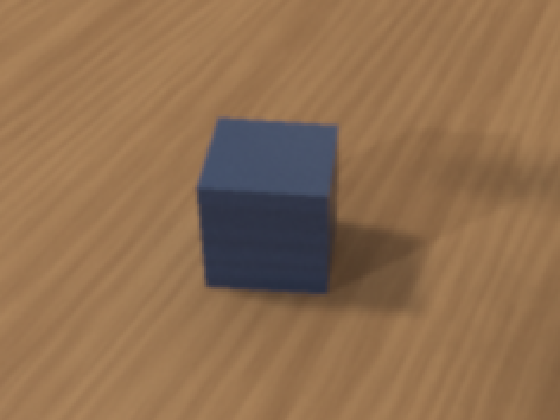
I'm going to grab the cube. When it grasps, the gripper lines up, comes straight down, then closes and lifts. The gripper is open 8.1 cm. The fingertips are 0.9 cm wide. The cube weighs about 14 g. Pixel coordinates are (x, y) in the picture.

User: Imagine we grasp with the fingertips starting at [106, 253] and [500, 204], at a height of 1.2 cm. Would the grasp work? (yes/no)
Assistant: yes
